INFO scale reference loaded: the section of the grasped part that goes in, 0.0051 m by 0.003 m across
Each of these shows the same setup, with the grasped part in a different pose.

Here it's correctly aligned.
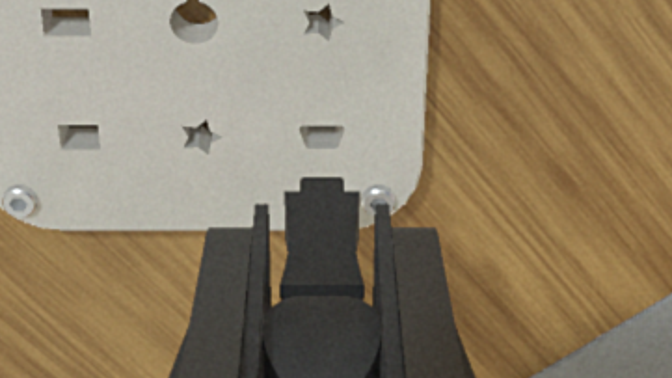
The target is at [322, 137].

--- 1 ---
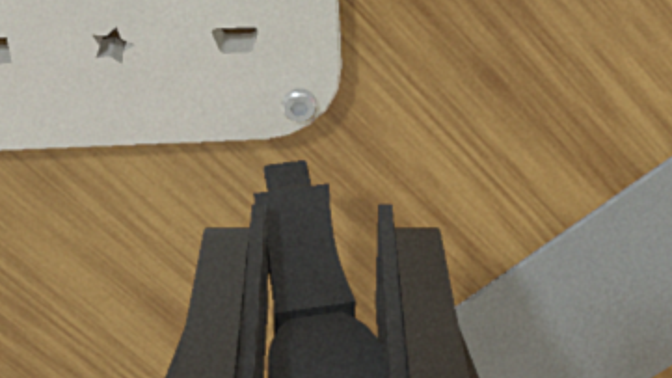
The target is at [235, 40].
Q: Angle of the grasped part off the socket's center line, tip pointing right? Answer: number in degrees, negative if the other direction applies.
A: -11

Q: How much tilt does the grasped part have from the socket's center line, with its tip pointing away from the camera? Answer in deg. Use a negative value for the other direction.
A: -13

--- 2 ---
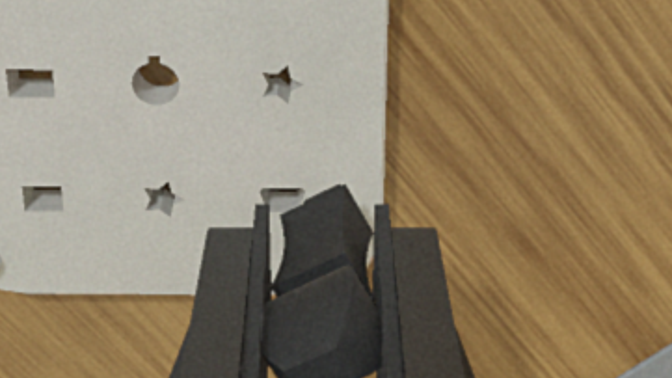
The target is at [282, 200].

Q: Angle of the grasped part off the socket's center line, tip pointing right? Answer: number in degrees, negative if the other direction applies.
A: 1

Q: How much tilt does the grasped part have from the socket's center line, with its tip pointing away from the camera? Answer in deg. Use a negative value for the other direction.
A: 6

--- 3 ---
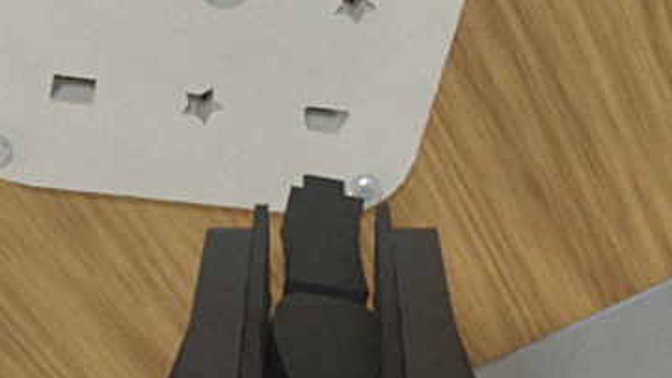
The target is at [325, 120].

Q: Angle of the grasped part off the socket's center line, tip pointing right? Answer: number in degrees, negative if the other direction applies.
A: 6

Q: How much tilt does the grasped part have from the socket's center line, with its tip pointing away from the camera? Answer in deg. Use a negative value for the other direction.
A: 2

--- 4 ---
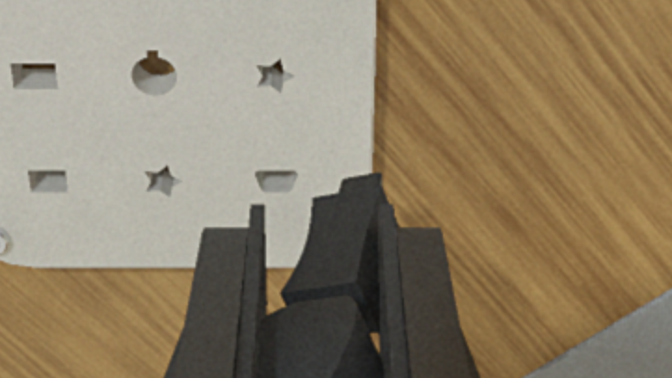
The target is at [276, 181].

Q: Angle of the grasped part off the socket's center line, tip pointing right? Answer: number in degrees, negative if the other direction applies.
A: 12

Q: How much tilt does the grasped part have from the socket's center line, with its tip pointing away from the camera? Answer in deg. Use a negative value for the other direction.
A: -3

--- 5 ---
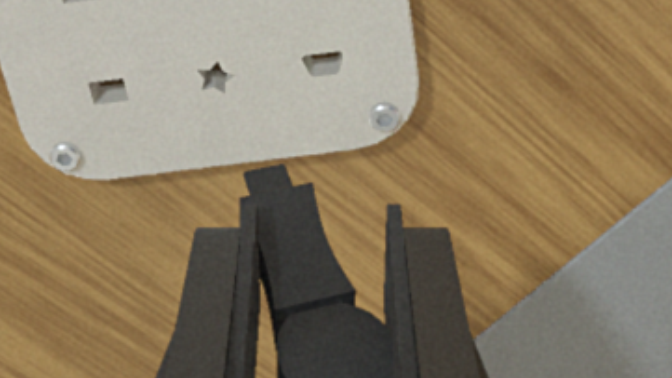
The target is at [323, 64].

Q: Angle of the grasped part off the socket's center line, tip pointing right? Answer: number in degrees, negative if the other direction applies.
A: -17

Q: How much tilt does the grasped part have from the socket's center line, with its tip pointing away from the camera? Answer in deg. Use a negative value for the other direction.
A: -10

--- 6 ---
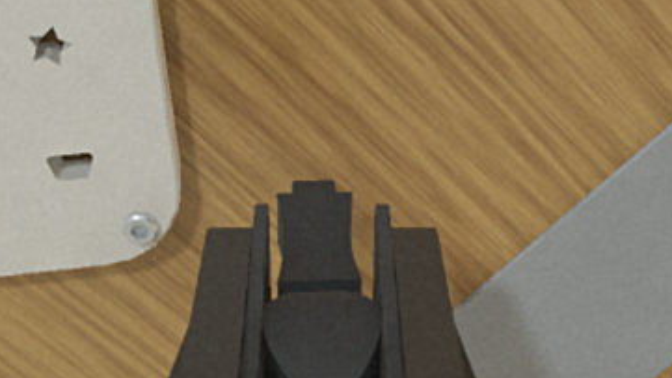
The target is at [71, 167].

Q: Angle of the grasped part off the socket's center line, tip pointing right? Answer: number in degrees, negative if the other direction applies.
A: 2

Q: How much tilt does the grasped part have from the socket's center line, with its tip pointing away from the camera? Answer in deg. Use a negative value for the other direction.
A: -3

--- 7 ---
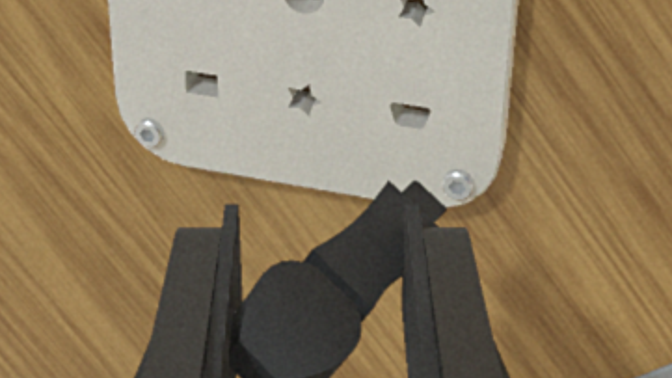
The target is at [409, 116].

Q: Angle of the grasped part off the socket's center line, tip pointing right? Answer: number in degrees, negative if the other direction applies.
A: 18
